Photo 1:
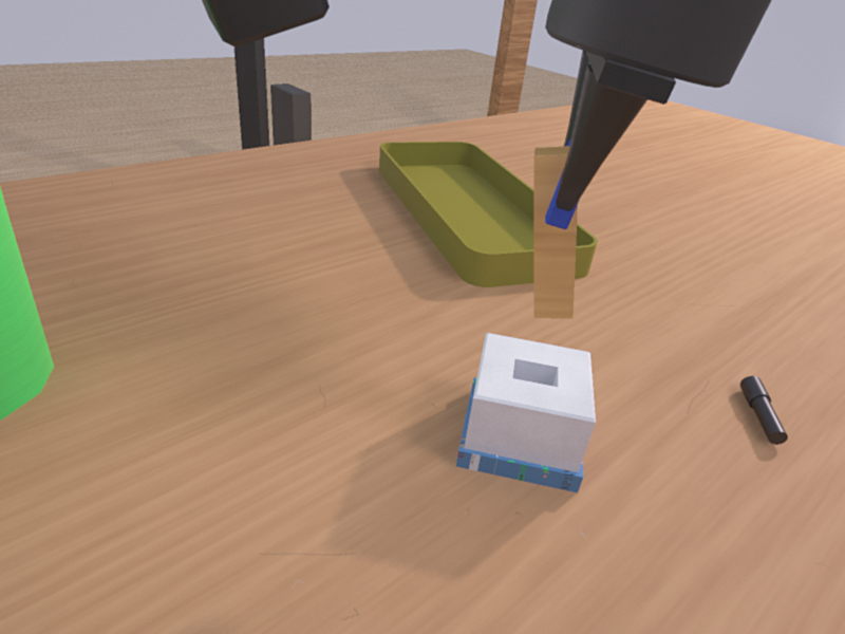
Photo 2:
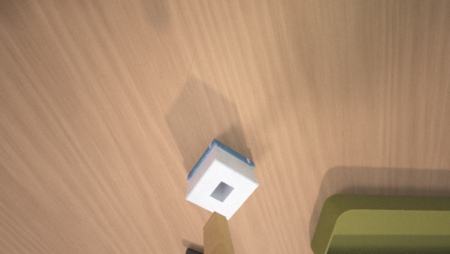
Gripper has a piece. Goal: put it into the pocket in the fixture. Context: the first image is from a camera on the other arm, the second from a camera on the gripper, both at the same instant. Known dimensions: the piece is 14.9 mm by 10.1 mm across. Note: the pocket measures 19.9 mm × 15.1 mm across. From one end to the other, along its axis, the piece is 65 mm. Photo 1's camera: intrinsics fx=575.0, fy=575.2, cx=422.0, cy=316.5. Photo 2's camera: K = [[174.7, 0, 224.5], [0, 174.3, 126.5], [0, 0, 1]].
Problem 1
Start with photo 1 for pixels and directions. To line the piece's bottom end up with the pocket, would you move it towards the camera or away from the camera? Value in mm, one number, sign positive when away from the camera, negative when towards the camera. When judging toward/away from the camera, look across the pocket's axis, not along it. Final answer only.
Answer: 8

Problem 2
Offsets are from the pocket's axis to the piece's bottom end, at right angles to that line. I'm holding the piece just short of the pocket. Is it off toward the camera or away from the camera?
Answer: It's off toward the camera.

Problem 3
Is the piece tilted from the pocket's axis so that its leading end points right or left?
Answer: right

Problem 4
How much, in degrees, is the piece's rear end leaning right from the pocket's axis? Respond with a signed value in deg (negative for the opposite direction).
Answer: -11

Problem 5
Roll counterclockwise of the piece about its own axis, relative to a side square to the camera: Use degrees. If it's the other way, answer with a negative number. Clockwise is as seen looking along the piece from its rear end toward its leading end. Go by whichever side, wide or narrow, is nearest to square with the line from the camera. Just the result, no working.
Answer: 0
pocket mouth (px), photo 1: [535, 372]
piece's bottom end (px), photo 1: [553, 311]
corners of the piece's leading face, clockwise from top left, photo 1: [535, 304], [572, 305], [573, 318], [534, 318]
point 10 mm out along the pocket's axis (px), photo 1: [540, 354]
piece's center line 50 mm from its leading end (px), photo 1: [555, 191]
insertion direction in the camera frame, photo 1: [-0.09, 0.84, 0.54]
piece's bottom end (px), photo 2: [214, 222]
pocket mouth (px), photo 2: [221, 192]
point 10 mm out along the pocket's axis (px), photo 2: [222, 199]
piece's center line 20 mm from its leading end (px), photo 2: [217, 244]
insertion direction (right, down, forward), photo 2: [-0.06, -0.32, 0.94]
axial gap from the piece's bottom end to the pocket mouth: 38 mm
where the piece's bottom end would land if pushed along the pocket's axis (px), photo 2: [214, 188]
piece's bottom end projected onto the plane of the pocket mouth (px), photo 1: [535, 384]

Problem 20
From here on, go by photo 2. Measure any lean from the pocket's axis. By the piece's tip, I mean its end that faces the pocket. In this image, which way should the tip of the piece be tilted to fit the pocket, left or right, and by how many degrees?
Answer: Right, 6 degrees
